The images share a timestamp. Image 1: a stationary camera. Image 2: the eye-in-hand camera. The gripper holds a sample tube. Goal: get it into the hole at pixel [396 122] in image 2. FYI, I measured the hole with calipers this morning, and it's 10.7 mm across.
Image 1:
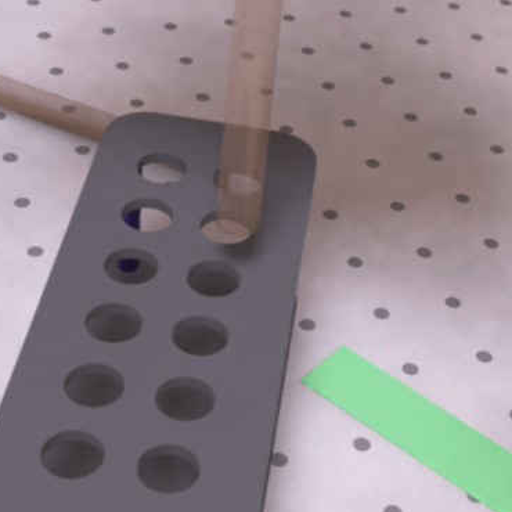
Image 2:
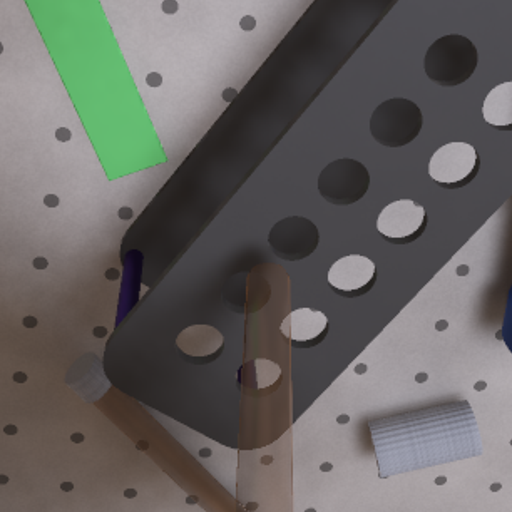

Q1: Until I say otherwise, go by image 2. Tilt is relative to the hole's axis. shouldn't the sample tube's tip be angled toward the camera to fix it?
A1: no
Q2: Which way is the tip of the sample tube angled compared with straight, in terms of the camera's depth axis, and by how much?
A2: Toward the camera, 7°
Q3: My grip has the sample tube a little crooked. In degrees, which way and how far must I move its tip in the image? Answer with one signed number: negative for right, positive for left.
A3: 8°
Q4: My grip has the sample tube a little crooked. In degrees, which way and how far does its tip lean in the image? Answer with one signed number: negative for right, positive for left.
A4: -8°
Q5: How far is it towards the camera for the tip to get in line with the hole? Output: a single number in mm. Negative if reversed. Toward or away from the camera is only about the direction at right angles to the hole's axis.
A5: +19.0
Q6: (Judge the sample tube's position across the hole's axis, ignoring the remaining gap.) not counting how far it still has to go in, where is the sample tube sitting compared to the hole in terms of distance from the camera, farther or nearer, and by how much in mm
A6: farther, 19.0 mm
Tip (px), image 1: (237, 226)
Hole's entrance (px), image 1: (185, 398)
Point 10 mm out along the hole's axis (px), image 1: (188, 358)
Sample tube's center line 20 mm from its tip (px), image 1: (245, 133)
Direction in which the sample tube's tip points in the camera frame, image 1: [-0.12, 0.86, 0.49]
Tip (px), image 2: (268, 276)
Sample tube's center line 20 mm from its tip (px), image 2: (266, 357)
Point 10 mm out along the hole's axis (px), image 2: (408, 144)
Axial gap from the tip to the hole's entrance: 9.1 mm
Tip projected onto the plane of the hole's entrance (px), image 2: (264, 251)
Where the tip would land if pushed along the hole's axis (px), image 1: (233, 261)
